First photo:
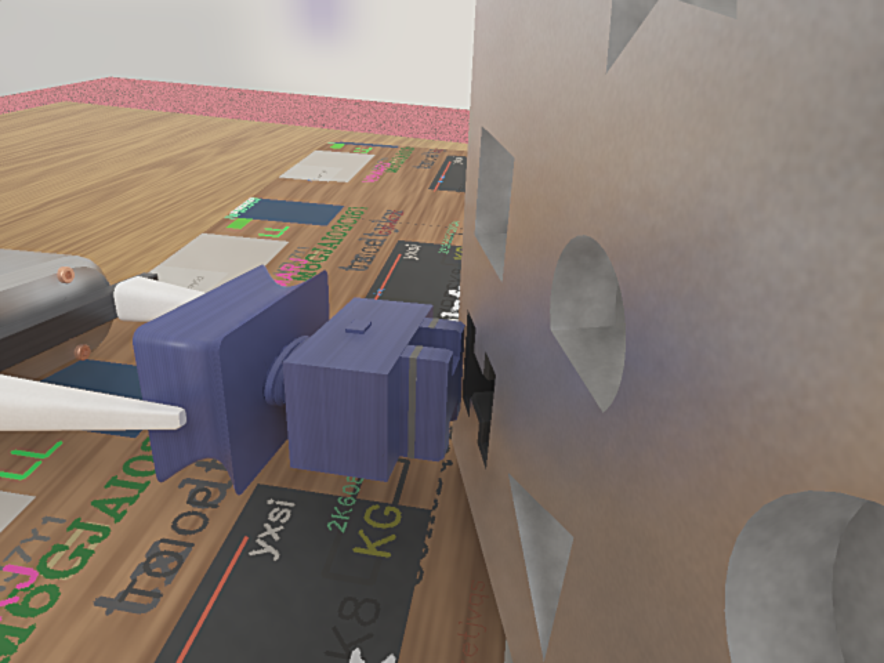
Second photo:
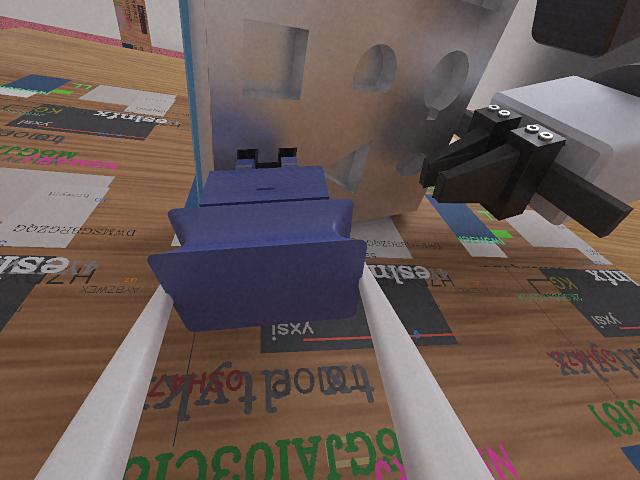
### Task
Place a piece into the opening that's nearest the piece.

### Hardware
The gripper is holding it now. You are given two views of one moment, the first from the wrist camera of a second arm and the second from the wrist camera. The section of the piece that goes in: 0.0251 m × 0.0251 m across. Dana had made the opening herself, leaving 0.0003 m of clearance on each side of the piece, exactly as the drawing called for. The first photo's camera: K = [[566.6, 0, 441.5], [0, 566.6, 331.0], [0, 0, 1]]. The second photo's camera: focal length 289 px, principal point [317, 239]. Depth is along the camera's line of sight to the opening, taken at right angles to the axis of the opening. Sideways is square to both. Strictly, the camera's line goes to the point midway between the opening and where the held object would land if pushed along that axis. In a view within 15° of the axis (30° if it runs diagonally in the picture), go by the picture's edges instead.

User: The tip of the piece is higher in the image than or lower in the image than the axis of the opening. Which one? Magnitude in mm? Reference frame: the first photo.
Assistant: higher, 0.1 mm
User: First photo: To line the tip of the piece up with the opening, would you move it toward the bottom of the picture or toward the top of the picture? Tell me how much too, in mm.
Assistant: down, 0.1 mm
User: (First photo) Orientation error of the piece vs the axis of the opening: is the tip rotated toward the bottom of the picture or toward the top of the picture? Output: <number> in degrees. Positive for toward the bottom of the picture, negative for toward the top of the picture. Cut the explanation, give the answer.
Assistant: 12
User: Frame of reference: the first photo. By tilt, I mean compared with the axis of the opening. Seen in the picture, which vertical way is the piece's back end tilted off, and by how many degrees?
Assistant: Up, 12°
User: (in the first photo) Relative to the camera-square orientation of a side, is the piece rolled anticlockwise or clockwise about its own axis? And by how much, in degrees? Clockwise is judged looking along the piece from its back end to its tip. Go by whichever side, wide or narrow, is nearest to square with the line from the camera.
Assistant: clockwise, 27 deg
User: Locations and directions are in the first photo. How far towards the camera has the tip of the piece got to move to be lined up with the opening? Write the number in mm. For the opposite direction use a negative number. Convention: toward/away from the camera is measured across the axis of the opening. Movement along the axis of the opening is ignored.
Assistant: -0.1
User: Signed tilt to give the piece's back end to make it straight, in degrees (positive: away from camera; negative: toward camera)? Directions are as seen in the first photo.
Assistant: -18°
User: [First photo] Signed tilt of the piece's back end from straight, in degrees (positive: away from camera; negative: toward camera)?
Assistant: +18°
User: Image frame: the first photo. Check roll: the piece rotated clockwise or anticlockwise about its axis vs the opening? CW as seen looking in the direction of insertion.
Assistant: anticlockwise
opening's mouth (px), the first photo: [476, 387]
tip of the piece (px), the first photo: [455, 388]
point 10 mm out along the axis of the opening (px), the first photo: [435, 390]
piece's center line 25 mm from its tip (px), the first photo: [355, 376]
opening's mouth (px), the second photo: [266, 176]
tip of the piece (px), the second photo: [270, 182]
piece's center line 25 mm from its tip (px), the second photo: [269, 216]
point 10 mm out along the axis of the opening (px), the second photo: [274, 187]
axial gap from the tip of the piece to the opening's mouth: 5.3 mm
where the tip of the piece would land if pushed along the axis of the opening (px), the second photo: [266, 176]
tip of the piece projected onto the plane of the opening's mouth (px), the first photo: [476, 386]
